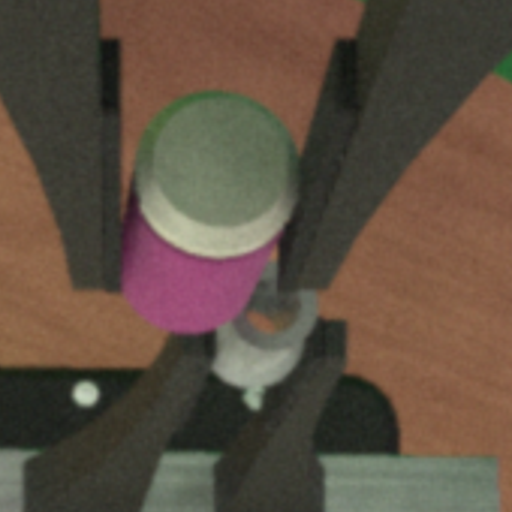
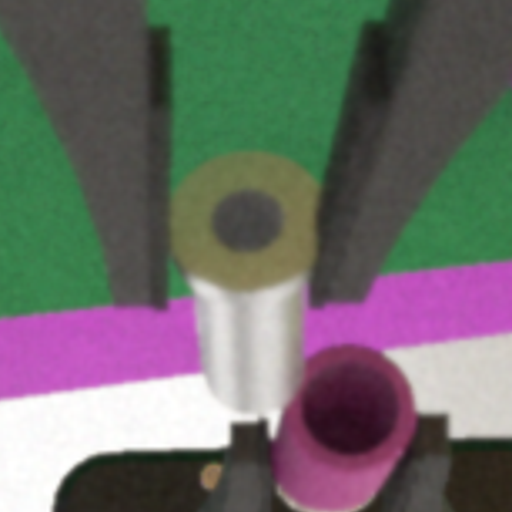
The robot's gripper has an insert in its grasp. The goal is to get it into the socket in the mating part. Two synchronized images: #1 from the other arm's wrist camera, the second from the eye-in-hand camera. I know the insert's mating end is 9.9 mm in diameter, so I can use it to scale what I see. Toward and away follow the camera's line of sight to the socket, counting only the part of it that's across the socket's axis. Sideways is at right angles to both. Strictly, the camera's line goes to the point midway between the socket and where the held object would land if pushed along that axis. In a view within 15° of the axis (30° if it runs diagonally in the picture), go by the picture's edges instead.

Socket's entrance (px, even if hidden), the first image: (186, 266)
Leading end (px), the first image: (273, 305)
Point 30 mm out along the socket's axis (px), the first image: (156, 354)
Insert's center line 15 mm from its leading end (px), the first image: (259, 324)
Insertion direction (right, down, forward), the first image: [0.07, -0.14, -0.99]
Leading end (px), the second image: (252, 370)
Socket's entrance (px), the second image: (350, 407)
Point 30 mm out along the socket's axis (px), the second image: (392, 310)
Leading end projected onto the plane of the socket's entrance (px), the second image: (245, 405)
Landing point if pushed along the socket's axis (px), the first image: (295, 265)

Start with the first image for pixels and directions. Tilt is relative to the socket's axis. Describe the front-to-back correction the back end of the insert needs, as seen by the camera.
Leaning toward the camera

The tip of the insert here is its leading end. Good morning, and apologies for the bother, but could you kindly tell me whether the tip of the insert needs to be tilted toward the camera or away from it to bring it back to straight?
Away

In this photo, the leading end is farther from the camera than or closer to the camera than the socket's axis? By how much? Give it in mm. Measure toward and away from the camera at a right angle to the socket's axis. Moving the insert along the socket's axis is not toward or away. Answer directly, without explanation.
4.8 mm farther

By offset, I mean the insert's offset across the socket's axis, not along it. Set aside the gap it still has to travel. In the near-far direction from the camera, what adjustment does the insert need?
Move it nearer the camera.

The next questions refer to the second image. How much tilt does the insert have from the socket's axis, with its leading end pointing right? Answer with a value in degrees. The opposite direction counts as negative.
7
